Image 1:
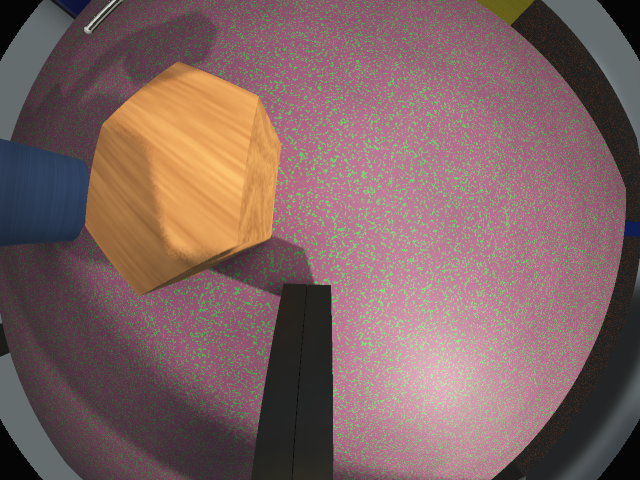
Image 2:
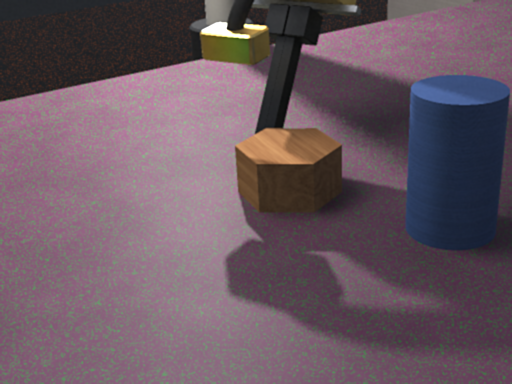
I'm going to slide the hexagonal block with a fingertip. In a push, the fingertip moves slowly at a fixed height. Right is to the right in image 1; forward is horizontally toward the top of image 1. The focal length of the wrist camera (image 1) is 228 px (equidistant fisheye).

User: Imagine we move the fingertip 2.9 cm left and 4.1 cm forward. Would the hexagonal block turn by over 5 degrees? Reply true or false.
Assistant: true
